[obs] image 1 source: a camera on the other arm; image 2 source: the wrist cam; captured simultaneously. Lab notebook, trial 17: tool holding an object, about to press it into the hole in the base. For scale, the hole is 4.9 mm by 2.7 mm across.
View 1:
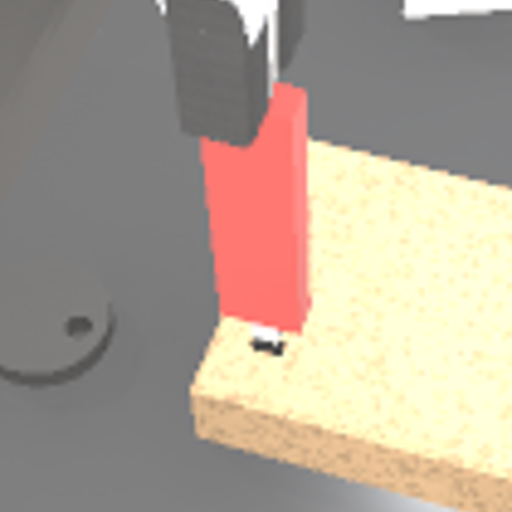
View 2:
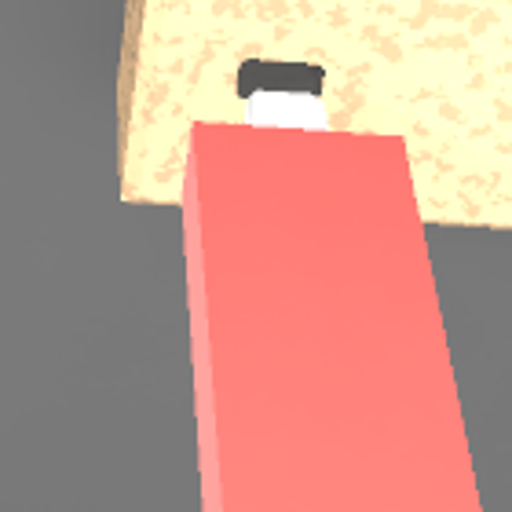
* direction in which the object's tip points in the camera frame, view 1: [0.01, 0.48, 0.88]
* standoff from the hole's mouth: 2.3 mm
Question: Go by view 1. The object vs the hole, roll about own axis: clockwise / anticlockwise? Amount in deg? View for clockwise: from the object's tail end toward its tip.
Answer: 0°
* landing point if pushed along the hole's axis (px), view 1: [268, 345]
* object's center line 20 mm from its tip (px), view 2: [314, 337]
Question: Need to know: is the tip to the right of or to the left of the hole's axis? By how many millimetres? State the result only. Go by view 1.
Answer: 0.0 mm
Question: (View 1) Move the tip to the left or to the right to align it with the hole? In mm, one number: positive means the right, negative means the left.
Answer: 0.0
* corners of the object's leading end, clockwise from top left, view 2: [255, 90], [315, 94], [310, 118], [250, 114]
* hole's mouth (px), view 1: [268, 345]
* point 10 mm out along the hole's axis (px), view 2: [294, 186]
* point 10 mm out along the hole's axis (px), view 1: [265, 303]
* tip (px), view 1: [267, 335]
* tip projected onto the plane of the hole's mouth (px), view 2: [280, 81]
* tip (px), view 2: [283, 104]
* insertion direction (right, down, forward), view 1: [0.01, 0.48, 0.88]
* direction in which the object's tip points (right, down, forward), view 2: [-0.01, -0.65, 0.76]
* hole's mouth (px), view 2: [280, 81]
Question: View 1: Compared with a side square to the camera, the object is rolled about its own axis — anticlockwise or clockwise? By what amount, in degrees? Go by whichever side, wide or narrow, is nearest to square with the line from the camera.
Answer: Can't tell exactly from this view: probably between 59° clockwise and 15° clockwise. A closer look or another angle would help.
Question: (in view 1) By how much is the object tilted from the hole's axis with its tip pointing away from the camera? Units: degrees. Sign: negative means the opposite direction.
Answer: 0
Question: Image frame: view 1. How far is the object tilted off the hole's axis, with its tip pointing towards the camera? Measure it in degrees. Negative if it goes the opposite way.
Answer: 0
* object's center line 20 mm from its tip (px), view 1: [261, 245]
